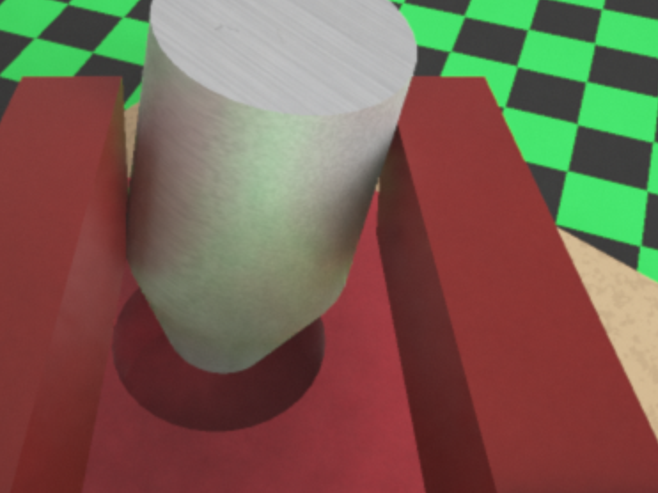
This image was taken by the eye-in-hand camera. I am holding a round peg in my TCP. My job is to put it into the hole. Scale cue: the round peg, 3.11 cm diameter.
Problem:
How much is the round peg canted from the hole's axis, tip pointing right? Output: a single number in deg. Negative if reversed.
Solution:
-9.0

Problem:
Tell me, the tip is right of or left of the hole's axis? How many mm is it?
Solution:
0.0 mm

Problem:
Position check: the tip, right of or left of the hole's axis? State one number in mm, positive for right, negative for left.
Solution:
0.0

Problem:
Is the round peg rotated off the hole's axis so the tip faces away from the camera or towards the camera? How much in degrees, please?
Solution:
Away, 0.8°

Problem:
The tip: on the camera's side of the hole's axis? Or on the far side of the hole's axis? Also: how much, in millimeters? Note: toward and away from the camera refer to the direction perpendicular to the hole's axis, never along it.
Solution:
Camera's side, 1.4 mm

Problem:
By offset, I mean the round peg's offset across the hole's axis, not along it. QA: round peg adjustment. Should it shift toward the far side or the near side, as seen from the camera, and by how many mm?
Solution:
Far side, 1.4 mm
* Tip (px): (219, 328)
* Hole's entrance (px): (219, 336)
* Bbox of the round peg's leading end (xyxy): [167, 286, 270, 372]
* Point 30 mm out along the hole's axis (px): (214, 193)
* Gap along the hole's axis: 3.8 mm
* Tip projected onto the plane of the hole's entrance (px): (219, 344)
